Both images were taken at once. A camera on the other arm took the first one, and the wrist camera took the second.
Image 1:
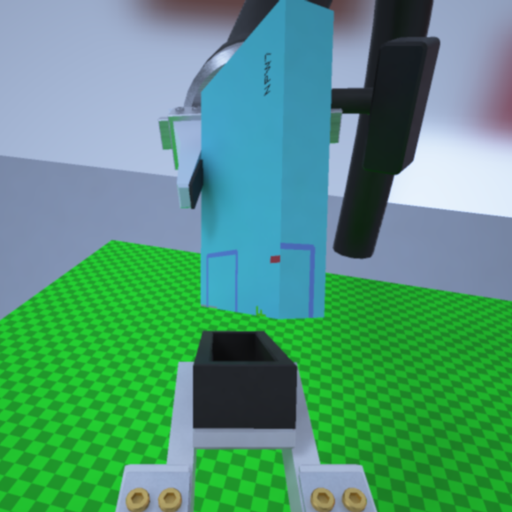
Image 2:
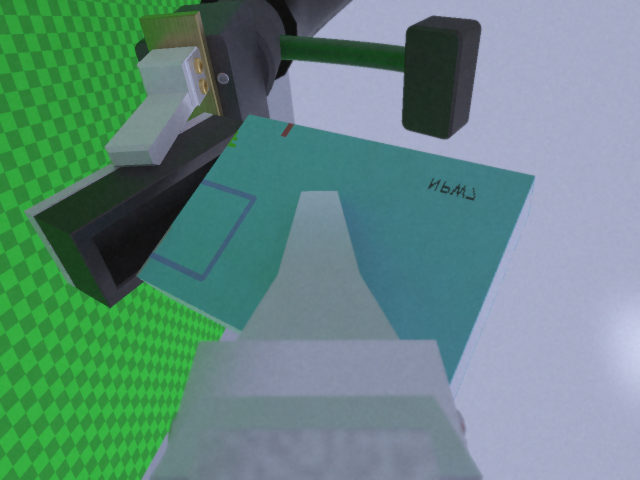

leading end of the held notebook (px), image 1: (252, 310)
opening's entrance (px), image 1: (238, 343)
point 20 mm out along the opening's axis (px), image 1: (238, 287)
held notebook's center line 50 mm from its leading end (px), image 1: (254, 166)
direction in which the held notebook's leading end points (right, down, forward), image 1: [-0.01, 1.00, 0.09]
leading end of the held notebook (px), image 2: (209, 204)
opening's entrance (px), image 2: (186, 207)
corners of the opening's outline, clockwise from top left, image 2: (93, 238), (243, 140), (253, 184), (118, 287)
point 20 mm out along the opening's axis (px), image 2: (232, 224)
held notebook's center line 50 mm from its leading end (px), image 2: (350, 254)
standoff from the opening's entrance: 12 mm
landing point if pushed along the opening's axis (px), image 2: (183, 194)
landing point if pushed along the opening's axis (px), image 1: (251, 343)
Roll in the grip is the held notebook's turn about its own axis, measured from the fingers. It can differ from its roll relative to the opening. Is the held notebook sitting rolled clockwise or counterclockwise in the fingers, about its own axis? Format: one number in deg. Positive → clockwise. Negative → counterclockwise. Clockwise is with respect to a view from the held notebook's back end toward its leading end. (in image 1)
-31
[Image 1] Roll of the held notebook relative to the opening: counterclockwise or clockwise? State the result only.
counterclockwise
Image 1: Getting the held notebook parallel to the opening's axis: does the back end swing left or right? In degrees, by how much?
0°
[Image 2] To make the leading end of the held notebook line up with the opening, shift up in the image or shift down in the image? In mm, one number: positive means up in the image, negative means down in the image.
-3
